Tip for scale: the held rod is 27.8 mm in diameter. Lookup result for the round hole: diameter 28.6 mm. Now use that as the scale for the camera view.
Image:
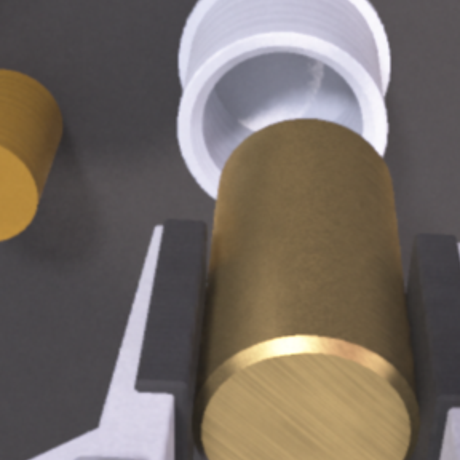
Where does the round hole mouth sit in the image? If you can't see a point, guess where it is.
(282, 133)
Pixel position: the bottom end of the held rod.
(305, 193)
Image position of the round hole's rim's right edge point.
(363, 134)
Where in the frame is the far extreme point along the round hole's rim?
(282, 204)
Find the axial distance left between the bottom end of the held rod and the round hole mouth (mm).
24.2
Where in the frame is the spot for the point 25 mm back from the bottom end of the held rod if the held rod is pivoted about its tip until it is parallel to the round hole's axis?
(305, 281)
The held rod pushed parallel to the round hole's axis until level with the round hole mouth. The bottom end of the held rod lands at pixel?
(305, 124)
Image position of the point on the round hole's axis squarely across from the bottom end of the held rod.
(280, 203)
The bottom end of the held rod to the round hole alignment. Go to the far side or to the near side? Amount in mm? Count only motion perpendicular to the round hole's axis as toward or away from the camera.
1.8 mm to the far side
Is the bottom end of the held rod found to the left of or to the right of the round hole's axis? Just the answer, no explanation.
Right
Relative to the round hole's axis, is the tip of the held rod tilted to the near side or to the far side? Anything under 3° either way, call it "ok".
ok
